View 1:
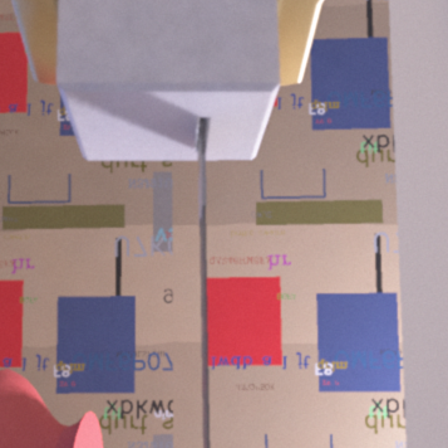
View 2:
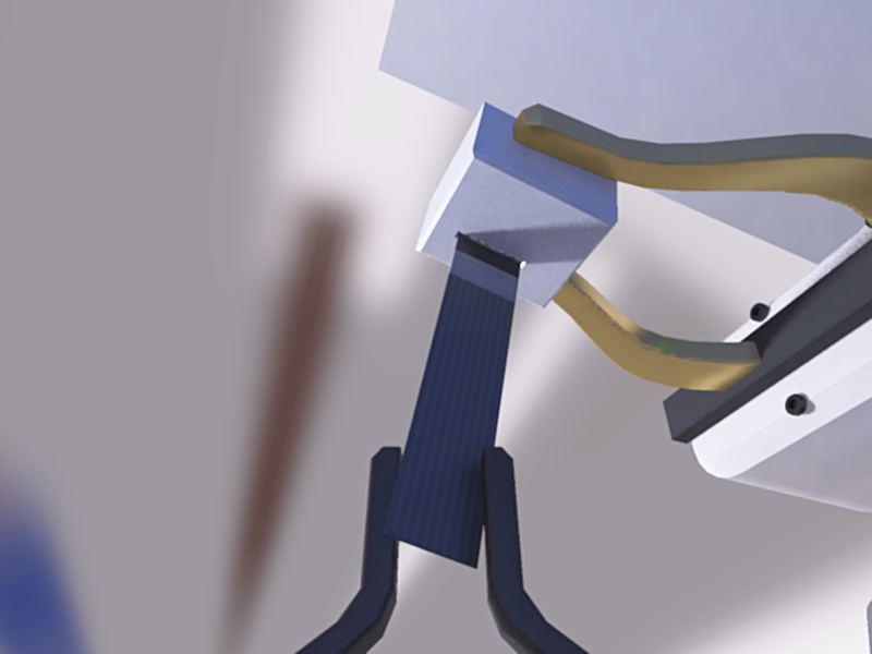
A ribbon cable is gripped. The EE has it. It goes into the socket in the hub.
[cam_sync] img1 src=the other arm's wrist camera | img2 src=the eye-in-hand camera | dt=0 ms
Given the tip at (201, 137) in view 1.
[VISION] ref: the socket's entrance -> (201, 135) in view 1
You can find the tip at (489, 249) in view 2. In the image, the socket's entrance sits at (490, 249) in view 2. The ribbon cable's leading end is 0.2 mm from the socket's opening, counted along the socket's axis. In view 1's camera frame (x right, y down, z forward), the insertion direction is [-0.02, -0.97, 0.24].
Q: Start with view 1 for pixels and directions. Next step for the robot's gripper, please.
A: It's lined up and straight, so push it straight in.

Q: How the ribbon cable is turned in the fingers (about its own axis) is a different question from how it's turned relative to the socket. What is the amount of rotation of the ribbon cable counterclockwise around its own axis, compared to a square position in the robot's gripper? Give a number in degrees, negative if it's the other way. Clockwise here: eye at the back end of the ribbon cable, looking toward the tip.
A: -24
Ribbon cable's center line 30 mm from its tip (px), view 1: (205, 388)
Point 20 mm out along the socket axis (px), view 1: (204, 298)
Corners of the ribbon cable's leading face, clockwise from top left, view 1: (201, 120), (205, 120), (201, 151), (197, 151)
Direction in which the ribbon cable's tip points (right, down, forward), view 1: [-0.02, -0.97, 0.24]
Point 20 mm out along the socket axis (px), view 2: (474, 333)
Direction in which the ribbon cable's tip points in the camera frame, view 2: [0.17, -0.71, 0.68]
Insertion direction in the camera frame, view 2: [0.17, -0.71, 0.68]
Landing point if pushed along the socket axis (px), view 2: (489, 249)
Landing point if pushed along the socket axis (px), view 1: (201, 135)
